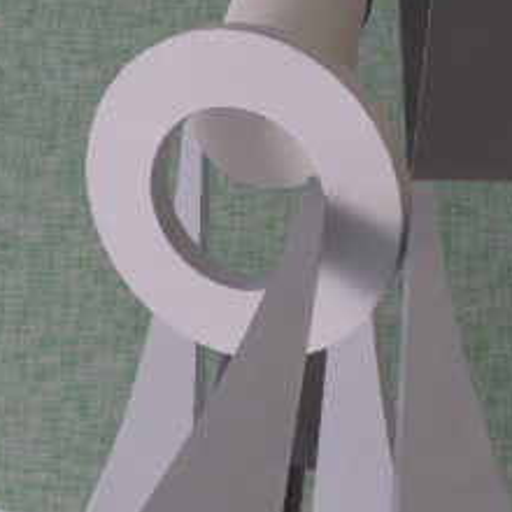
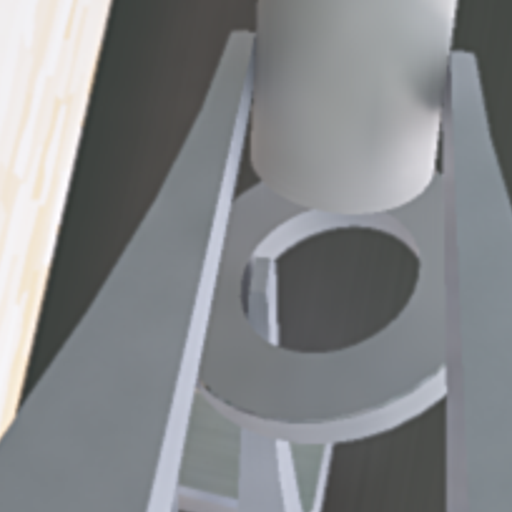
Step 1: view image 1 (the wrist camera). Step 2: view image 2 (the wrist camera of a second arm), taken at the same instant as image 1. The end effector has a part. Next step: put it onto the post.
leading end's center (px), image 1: x=251, y=188
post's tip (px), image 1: x=268, y=122
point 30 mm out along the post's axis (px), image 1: x=232, y=258
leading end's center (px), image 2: x=328, y=274
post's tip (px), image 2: x=342, y=156
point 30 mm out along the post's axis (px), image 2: x=323, y=357
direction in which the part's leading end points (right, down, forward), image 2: [-0.27, -0.76, -0.59]
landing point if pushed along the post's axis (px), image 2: x=340, y=147
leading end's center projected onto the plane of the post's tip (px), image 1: x=271, y=112

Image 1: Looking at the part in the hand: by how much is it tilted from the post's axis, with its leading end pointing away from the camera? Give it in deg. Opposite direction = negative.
7

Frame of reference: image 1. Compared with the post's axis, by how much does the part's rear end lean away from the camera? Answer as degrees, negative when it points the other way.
-7

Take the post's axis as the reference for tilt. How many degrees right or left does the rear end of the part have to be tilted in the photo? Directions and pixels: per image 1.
19° right.

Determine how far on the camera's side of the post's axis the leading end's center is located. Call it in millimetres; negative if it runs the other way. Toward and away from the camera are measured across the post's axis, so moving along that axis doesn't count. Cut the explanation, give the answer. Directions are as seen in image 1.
1.5

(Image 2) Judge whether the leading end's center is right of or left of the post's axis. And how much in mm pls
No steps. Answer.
left, 0.3 mm

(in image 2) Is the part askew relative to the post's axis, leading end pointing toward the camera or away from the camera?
toward

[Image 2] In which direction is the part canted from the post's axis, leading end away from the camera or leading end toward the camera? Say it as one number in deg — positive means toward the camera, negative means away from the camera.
11
